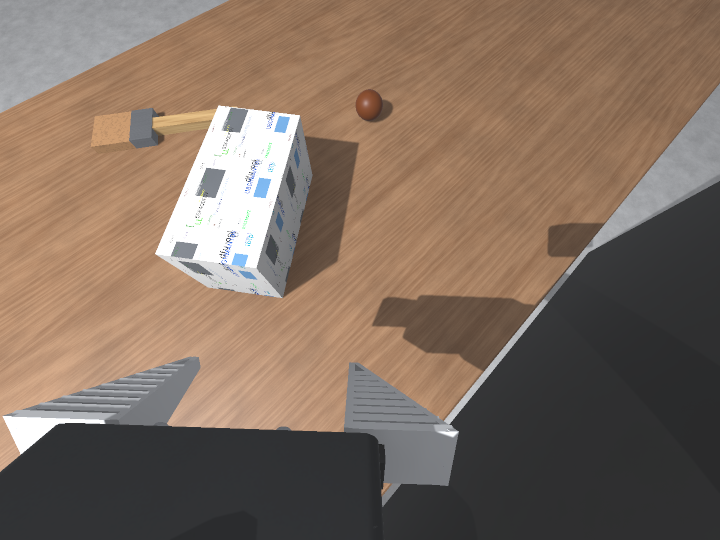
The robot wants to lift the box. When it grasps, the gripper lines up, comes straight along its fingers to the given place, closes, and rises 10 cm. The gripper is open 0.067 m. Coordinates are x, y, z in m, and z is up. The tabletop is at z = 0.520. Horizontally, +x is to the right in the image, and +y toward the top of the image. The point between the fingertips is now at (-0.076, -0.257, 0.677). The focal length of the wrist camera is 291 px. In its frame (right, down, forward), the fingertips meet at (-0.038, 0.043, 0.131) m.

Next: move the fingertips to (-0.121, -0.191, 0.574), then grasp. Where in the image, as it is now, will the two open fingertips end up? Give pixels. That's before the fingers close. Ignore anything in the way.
(220, 288) and (298, 290)

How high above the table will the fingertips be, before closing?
0.054 m

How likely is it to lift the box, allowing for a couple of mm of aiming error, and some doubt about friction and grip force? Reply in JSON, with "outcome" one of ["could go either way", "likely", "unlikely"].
{"outcome": "unlikely"}

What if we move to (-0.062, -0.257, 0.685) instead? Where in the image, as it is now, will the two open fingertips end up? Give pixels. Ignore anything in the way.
(223, 361) and (382, 366)

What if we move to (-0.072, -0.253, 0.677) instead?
(209, 353) and (358, 358)

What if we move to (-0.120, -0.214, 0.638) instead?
(171, 292) and (279, 296)

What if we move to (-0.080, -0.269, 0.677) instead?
(183, 391) and (338, 396)
